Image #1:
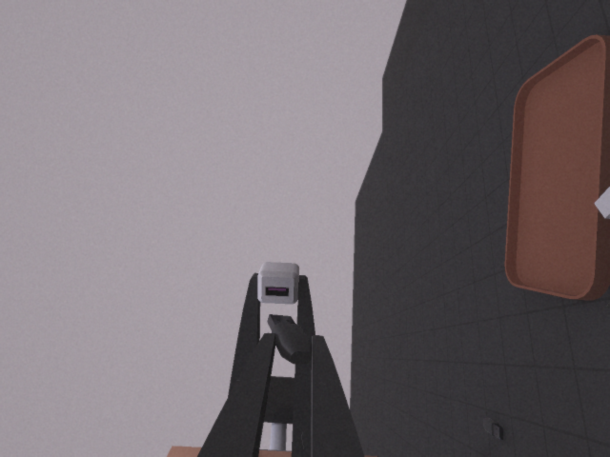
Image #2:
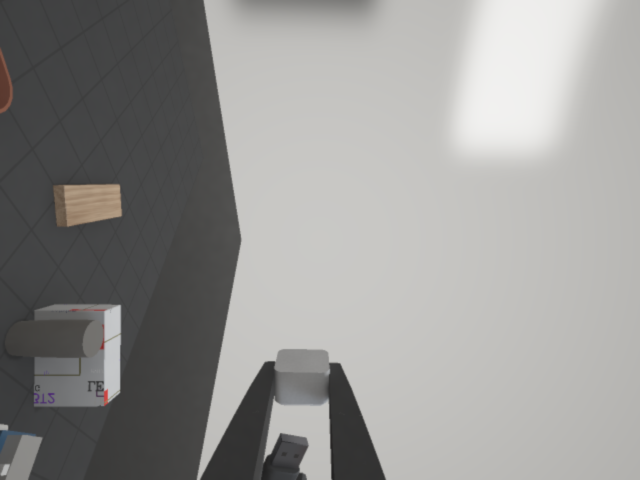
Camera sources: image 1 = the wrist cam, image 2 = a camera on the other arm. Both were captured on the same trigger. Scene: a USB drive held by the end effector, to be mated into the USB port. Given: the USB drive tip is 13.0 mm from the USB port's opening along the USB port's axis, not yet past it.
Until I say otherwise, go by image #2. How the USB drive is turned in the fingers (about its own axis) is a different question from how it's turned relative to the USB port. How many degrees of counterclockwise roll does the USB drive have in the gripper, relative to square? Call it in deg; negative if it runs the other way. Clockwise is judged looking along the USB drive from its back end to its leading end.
-14.5
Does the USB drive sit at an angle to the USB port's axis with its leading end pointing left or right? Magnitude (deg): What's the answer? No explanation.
21.7° right
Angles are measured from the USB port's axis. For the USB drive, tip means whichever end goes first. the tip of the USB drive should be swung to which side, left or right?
left
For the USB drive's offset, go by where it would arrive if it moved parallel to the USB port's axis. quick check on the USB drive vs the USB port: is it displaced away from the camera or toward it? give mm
toward the camera, 9 mm
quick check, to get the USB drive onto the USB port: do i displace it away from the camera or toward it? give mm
away from the camera, 9 mm
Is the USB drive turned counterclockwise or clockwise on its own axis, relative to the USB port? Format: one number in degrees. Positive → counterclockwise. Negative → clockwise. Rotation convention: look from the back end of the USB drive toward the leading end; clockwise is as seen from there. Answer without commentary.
-14.4
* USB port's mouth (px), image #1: (276, 291)
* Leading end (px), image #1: (279, 318)
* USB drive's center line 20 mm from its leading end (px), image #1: (291, 340)
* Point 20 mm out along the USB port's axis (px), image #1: (272, 309)
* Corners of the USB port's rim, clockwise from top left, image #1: (265, 286), (288, 287), (288, 296), (265, 295)
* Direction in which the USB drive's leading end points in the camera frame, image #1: [-0.35, -0.26, 0.90]
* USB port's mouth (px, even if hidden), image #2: (302, 396)
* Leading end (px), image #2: (294, 439)
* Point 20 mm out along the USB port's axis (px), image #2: (301, 438)
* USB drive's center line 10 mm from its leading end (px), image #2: (285, 459)
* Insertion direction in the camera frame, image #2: [0.03, -0.98, -0.18]
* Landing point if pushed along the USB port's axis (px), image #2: (295, 410)
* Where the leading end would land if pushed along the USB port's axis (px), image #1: (281, 306)
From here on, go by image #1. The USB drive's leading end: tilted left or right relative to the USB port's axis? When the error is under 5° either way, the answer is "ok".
Left
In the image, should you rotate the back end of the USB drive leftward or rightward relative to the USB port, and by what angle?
Leftward, 21.4°
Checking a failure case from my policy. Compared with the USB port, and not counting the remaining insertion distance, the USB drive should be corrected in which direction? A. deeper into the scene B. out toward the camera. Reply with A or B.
B
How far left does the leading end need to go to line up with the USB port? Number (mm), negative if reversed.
4
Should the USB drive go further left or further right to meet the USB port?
left
